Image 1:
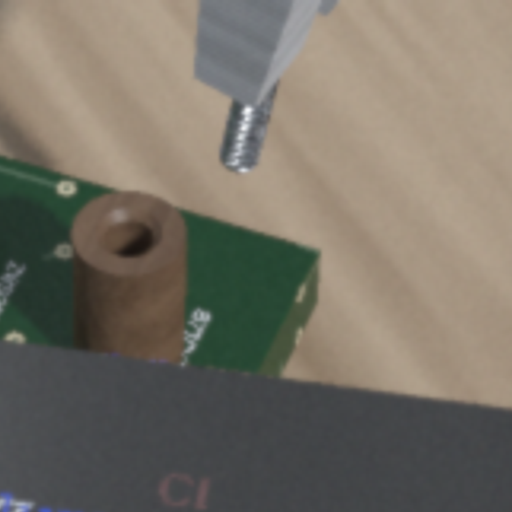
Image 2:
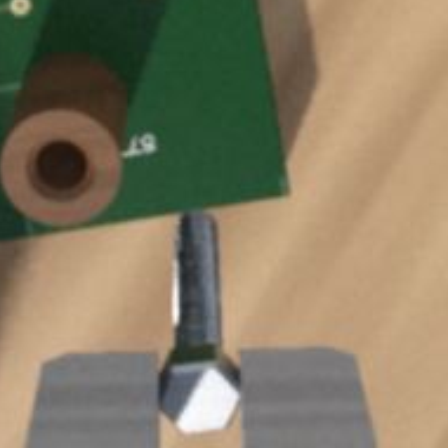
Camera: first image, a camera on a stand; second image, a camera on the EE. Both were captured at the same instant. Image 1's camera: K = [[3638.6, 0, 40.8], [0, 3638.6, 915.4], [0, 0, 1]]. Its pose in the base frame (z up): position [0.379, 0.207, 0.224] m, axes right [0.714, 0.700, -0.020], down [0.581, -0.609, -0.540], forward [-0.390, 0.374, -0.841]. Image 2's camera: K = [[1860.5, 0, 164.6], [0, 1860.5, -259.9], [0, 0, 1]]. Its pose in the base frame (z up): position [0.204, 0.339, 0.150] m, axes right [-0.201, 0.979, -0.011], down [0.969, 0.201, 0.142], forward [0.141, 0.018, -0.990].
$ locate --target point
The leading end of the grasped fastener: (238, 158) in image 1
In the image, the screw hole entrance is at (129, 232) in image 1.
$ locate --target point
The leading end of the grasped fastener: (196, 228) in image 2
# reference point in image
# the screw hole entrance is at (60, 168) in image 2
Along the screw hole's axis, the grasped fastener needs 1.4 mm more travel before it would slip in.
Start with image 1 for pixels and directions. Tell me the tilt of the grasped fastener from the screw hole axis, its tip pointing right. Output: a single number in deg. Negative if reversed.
-8
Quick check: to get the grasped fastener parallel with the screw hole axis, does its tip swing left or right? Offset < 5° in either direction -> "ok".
Right
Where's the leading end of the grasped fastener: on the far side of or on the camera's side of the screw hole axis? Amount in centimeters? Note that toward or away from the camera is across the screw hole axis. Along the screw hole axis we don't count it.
0.61 cm to the far side
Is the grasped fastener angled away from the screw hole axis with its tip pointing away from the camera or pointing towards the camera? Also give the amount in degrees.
4° away
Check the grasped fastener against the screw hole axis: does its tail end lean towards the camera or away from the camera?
Towards
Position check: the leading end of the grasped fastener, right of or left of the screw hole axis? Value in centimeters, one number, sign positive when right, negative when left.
0.79
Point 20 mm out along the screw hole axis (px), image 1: (129, 27)
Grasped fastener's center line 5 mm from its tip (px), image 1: (249, 113)
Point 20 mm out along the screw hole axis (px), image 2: (37, 296)
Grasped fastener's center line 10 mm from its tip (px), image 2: (197, 314)
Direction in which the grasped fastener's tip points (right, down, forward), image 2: [0.01, -0.29, 0.96]
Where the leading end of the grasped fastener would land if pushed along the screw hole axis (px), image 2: (196, 219)
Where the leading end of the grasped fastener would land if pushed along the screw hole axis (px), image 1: (238, 172)
